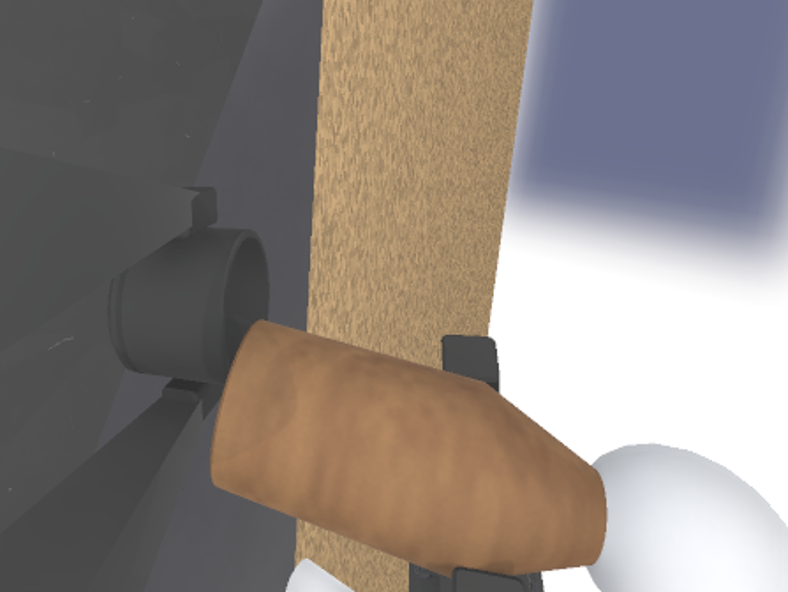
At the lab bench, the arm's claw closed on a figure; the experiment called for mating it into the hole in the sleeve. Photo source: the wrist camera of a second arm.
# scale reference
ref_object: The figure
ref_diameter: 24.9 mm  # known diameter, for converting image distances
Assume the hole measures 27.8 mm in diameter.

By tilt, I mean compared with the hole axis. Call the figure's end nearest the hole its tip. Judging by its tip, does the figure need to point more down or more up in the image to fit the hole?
down

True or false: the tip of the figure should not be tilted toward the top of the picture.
True

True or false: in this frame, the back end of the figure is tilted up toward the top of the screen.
False

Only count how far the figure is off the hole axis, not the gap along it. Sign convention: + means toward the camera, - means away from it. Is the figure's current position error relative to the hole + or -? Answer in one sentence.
The error is +.

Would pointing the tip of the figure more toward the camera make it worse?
Yes

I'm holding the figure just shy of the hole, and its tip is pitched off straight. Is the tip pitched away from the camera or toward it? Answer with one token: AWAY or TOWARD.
TOWARD

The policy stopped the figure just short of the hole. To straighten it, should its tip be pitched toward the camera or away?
Its tip should be pitched away from the camera.

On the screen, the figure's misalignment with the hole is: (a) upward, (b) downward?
(b) downward

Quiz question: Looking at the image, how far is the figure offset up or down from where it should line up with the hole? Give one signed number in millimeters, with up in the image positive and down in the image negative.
-16 mm

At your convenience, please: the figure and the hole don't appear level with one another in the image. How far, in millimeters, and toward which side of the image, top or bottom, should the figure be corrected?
Toward the top, 16 mm
